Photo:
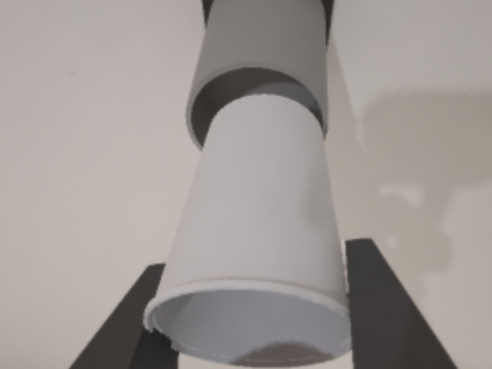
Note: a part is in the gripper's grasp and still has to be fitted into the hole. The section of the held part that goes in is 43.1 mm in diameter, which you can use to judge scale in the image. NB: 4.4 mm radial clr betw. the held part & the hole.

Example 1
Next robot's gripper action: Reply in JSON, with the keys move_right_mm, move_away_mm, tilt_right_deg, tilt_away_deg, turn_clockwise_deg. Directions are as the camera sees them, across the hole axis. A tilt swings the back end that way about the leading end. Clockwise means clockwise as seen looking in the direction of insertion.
{"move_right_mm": -4.0, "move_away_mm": 1.5, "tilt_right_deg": 0, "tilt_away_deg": 0, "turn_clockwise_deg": 0}
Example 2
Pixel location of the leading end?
x=265, y=143
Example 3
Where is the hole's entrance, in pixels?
x=256, y=127
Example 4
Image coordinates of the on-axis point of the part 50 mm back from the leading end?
x=256, y=255
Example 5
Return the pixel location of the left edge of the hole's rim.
x=191, y=121
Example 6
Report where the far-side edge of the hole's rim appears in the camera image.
x=252, y=172
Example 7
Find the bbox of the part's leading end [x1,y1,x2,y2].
[208, 94, 323, 181]
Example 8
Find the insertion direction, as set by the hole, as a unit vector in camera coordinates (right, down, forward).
[0.08, -0.84, 0.53]
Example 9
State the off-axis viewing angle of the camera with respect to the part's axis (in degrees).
43°
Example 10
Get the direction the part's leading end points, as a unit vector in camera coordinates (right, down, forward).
[0.08, -0.84, 0.54]
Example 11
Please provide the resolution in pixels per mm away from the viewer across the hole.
2.0
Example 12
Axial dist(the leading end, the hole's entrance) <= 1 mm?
No
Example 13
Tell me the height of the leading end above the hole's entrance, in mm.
10.0 mm
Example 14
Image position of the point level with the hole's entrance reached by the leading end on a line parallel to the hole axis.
x=266, y=125
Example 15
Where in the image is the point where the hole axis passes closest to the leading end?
x=254, y=145
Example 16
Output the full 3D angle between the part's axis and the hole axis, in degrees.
0°
